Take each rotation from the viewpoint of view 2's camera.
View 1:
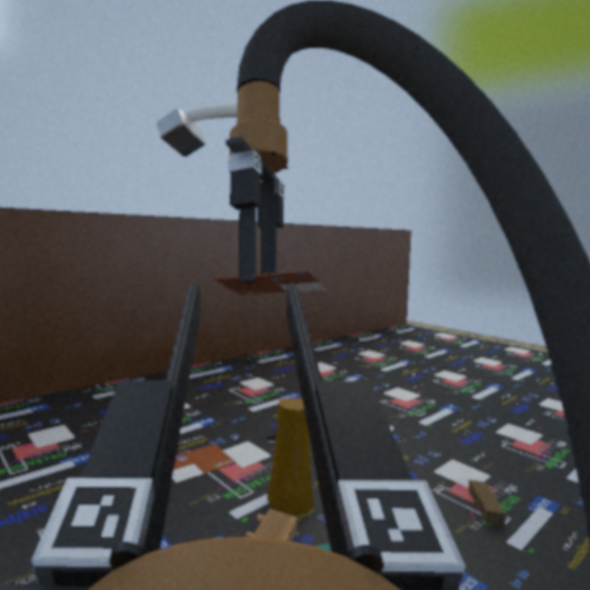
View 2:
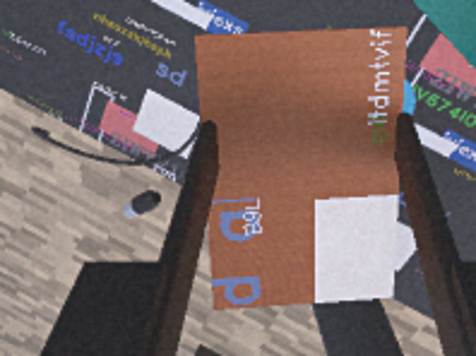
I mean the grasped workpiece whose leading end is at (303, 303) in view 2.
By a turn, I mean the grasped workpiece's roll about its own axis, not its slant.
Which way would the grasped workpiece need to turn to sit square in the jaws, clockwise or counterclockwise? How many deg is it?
clockwise, 6°

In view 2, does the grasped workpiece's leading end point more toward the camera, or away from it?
away

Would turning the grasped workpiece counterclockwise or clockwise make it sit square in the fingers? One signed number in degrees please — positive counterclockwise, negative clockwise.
-6
